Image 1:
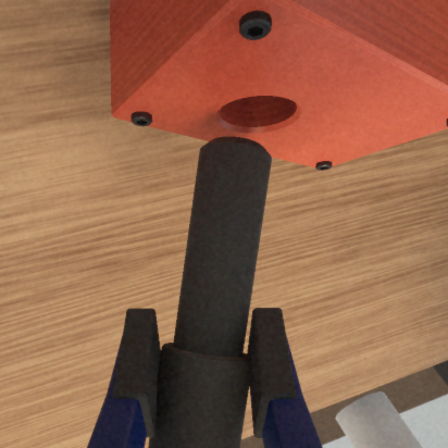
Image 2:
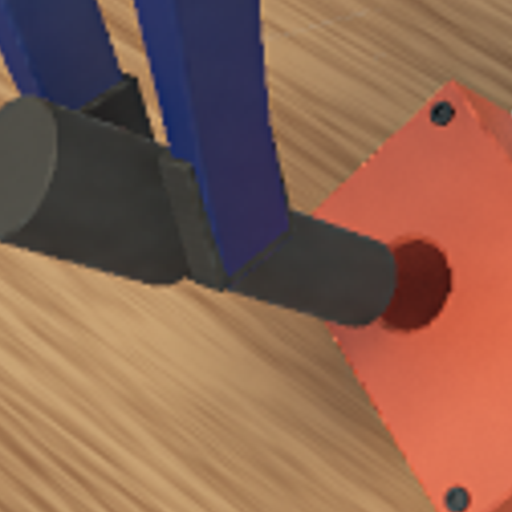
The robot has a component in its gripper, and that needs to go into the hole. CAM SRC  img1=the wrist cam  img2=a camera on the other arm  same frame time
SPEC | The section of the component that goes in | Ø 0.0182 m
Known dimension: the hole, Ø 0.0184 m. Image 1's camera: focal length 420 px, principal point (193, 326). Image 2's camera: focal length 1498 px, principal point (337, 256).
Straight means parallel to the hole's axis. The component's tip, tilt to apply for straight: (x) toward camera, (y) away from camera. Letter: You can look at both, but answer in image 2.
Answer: y
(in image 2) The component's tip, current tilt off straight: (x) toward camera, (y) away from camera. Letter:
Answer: x
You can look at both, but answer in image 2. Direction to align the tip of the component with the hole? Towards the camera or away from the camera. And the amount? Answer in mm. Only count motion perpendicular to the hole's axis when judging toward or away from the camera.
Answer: 5 mm towards
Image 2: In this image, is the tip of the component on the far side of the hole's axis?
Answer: yes
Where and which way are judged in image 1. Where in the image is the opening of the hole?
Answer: (257, 116)
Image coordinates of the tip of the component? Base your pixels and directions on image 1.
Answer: (236, 147)
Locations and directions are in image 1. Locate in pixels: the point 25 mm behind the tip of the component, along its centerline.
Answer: (222, 248)
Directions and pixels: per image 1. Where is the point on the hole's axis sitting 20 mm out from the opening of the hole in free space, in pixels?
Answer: (257, 200)
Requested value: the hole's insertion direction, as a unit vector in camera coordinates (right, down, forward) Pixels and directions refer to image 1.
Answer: [0.00, -1.00, -0.06]
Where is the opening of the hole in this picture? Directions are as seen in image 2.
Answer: (408, 284)
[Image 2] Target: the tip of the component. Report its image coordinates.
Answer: (367, 285)
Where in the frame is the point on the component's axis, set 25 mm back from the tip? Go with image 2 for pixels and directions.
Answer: (279, 256)
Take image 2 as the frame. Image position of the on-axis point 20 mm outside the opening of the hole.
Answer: (352, 263)
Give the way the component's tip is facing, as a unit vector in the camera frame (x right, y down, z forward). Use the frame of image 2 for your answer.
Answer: [0.67, 0.23, 0.71]
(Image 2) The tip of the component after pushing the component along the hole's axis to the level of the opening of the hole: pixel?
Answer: (385, 291)
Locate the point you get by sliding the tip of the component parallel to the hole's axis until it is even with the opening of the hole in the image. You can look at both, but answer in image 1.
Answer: (236, 121)
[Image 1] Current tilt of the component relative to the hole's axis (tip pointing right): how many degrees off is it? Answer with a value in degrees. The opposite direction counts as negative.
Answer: 8
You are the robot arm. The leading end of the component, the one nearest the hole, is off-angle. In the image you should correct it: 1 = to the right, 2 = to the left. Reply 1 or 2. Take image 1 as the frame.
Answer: 2
